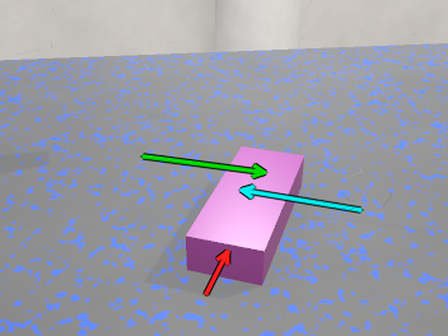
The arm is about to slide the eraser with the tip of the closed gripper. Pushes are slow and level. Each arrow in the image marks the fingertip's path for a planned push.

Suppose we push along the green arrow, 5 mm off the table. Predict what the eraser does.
It slides, and turns clockwise by about 25° (seen from above).

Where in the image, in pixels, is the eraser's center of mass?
(250, 208)

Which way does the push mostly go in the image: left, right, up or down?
right

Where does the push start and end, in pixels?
From (143, 156) to (264, 172)
